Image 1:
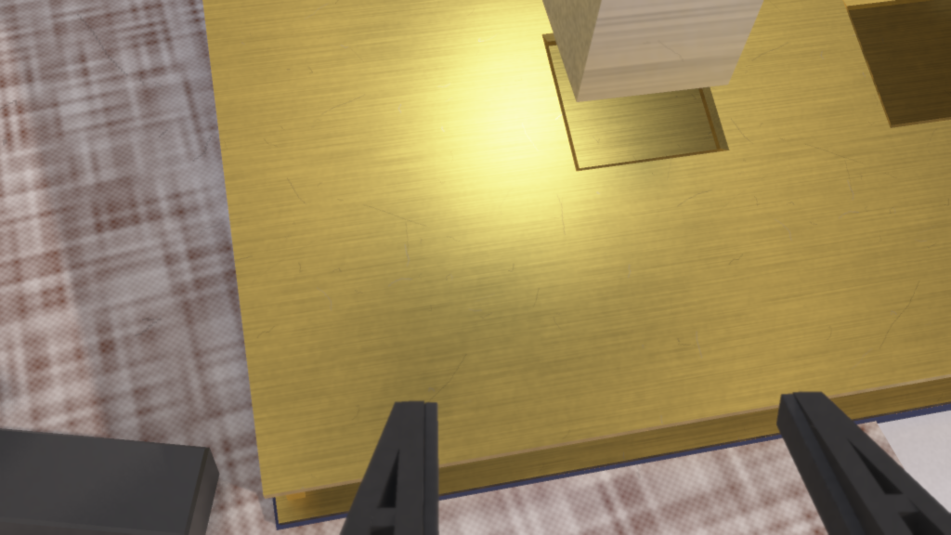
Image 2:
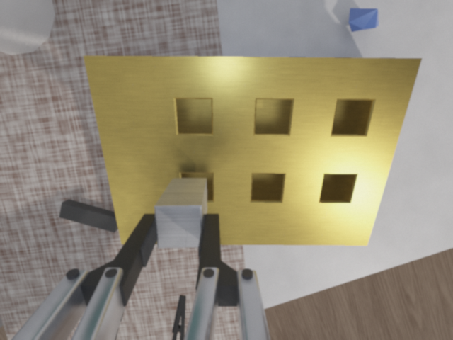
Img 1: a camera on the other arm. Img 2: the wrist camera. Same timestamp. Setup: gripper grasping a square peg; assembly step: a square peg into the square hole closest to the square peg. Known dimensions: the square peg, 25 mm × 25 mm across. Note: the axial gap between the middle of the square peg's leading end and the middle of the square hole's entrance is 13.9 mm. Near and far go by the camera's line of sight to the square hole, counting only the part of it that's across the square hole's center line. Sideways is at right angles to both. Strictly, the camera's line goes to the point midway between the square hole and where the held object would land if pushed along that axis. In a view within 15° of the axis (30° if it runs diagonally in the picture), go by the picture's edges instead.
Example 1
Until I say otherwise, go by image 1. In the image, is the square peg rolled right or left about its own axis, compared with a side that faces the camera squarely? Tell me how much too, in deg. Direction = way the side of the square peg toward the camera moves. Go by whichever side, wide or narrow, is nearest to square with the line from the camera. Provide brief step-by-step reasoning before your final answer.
Across its leading end, its midline runs from [560, 45] to [696, 31]
Square to the camera, that would run from [560, 19] to [698, 57]
So it's rolled about 28° right
=> right, 28°
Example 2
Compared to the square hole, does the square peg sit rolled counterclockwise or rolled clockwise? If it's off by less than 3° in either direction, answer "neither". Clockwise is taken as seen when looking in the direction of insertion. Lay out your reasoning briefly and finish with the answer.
Across its leading end, its midline runs from [560, 45] to [696, 31]
Matched to the square hole, that would run from [560, 45] to [696, 31]
So it's rolled about 0°
=> neither
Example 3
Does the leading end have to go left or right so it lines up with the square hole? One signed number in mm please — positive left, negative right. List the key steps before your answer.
Leading end at [629, 38], square hole at [634, 91]
Gap along the axis ≈ 13.9 mm
Pushed straight in, it lands at [611, 83]
Its miss has a component of 23.7 px left
Scale that way ≈ 5.76 px/mm
Offset = 23.7 / 5.76 = 4.1 mm
=> -4.1
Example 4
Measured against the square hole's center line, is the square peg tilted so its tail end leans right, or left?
left
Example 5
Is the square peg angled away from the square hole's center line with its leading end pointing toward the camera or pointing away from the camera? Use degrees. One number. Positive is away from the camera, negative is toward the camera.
-9
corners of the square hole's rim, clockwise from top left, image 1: [548, 38], [684, 22], [722, 145], [580, 165]
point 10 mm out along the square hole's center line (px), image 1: [647, 60]
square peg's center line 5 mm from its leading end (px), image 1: [635, 16]
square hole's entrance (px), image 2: [197, 187]
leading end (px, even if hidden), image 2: [190, 193]
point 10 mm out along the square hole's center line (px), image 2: [195, 193]
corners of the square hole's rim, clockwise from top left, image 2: [180, 173], [212, 173], [212, 201], [182, 201]
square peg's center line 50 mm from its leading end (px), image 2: [180, 223]
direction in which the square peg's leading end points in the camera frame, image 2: [-0.03, -0.24, 0.97]
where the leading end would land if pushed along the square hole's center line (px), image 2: [192, 185]
